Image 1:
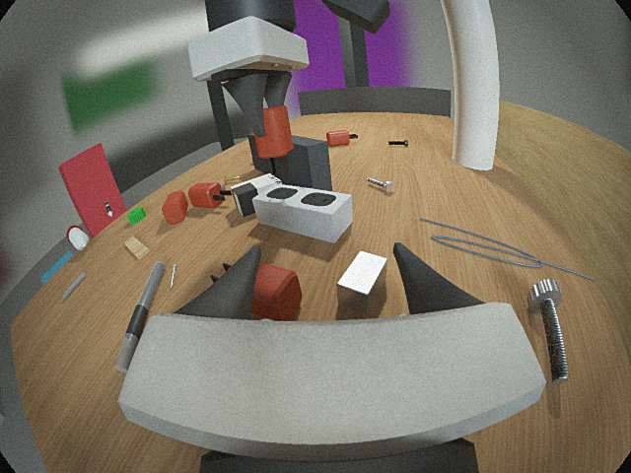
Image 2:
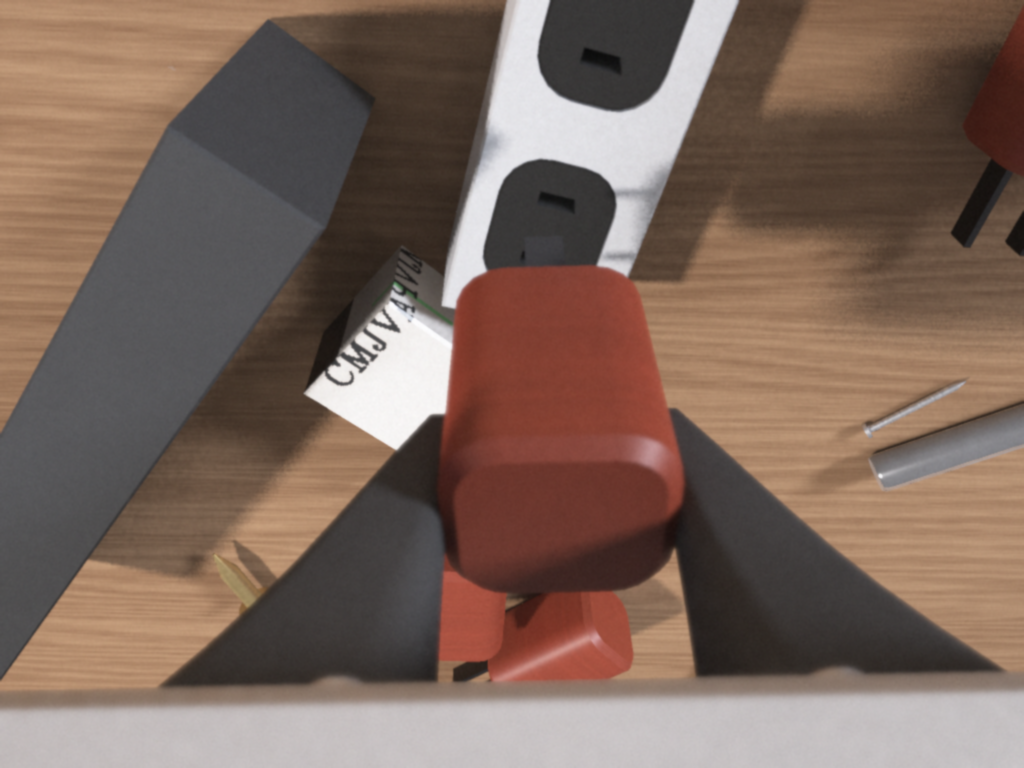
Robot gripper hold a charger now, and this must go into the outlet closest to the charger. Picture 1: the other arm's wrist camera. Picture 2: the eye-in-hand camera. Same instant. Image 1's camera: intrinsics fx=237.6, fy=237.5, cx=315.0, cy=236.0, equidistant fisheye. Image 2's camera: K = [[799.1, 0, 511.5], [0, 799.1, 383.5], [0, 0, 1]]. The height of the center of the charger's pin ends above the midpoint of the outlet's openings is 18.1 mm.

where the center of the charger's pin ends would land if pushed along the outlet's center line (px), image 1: (284, 192)

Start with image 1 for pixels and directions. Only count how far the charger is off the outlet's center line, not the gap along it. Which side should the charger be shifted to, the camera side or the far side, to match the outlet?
The camera side, 0.8 mm.

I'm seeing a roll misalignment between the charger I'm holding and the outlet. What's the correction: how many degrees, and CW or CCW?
16.5° CW

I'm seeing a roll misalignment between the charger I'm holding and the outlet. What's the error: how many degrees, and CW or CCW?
16.5° CCW

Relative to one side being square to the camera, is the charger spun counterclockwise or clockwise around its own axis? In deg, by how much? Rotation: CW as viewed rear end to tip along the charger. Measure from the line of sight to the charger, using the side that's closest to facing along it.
Hard to tell from this view: probably between 33.0° clockwise and 4.0° clockwise. A closer look or another angle would help.
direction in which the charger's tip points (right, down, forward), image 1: [0.12, 0.82, 0.57]
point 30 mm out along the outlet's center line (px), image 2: (557, 317)

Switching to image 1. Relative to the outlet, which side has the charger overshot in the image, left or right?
Right
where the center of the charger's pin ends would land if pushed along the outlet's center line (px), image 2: (539, 225)
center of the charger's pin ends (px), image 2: (543, 272)
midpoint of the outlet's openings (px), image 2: (548, 232)
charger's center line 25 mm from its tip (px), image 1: (275, 146)

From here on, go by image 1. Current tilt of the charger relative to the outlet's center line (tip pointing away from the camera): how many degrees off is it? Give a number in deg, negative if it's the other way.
-0.7
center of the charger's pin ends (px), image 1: (280, 173)
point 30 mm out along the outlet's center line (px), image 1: (275, 161)
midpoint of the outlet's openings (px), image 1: (281, 192)

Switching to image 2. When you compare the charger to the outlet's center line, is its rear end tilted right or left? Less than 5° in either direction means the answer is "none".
none
